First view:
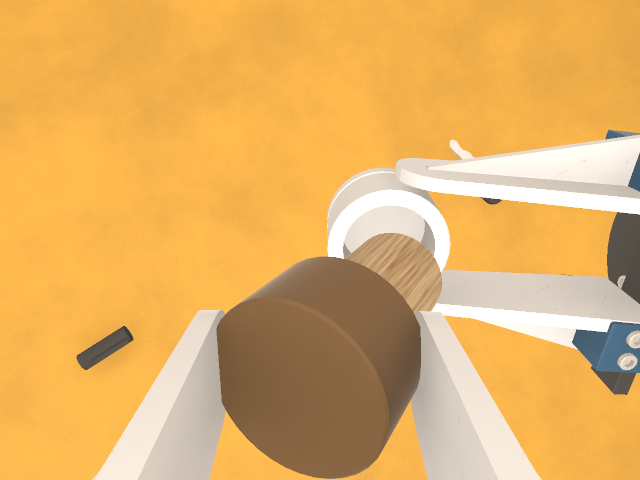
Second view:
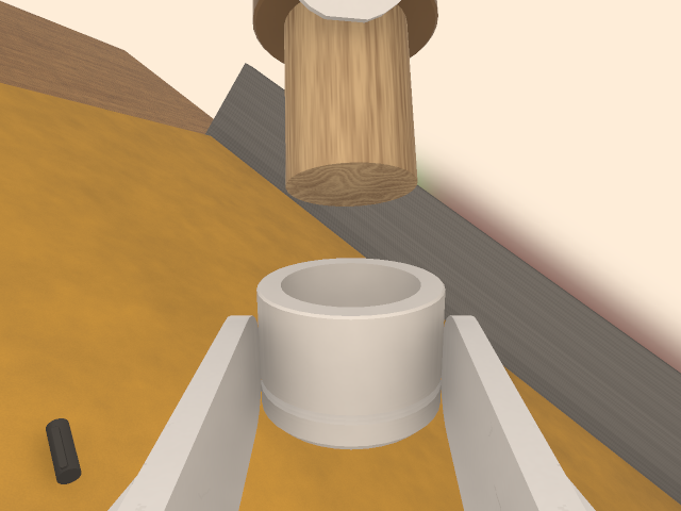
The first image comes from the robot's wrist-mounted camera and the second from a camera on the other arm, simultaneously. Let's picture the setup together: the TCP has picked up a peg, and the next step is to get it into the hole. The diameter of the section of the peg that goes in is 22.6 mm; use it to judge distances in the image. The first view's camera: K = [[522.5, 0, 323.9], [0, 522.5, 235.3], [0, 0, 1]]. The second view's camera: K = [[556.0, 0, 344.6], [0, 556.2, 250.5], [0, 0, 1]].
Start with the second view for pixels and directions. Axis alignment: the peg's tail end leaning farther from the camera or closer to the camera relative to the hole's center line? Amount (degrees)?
28° farther

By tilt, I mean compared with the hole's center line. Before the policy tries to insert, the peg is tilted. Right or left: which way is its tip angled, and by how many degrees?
Right, 2 degrees

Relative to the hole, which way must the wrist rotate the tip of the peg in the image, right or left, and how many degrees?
Left, 2 degrees
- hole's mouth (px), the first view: [389, 248]
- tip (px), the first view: [396, 277]
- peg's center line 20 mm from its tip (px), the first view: [363, 313]
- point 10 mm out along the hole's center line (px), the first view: [393, 264]
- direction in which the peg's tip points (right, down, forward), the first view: [0.46, -0.32, 0.83]
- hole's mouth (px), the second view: [350, 282]
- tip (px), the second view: [351, 186]
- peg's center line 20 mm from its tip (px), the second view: [347, 81]
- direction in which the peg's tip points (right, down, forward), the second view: [0.03, 0.98, -0.22]
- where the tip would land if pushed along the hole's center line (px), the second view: [351, 281]
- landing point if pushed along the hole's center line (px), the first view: [388, 248]
